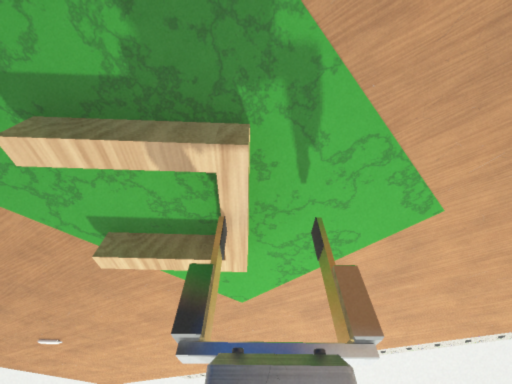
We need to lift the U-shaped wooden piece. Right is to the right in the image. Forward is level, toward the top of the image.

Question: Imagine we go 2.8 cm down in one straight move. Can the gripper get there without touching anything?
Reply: No.
